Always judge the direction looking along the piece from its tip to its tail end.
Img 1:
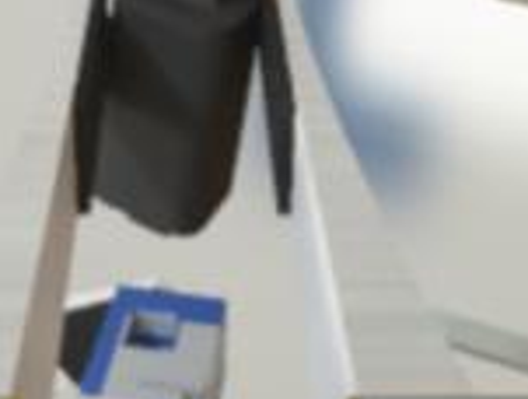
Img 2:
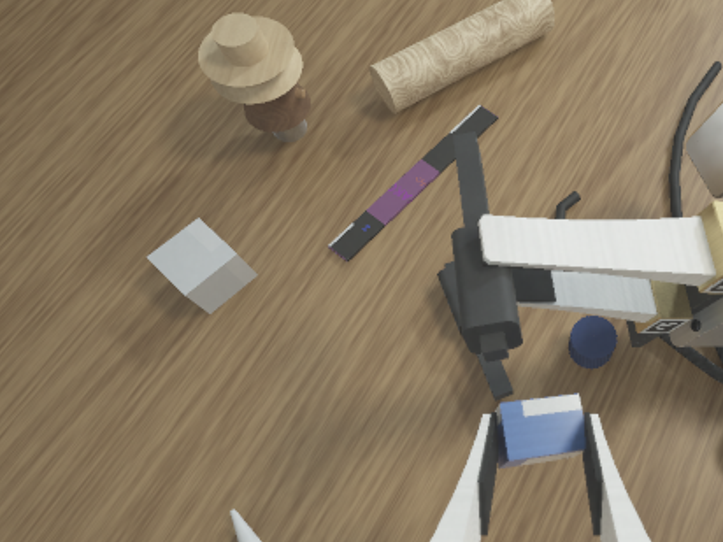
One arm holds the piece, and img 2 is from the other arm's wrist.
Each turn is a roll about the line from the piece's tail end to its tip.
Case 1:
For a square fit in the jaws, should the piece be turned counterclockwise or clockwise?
Clockwise
